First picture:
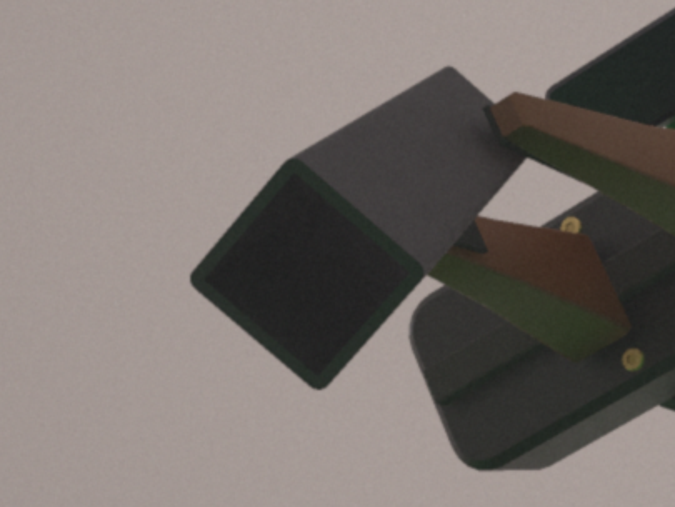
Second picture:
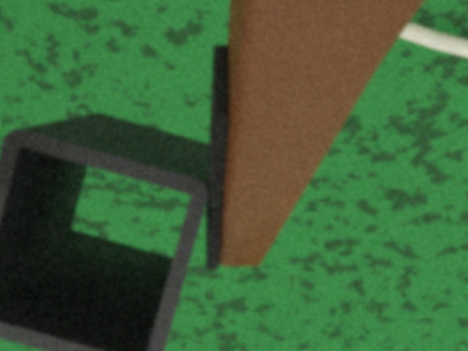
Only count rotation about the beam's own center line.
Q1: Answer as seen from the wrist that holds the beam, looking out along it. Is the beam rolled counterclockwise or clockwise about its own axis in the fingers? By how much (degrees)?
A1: Clockwise, 15.7°
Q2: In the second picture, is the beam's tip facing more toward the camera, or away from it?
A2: Away
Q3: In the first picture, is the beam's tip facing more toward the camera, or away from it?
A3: Toward
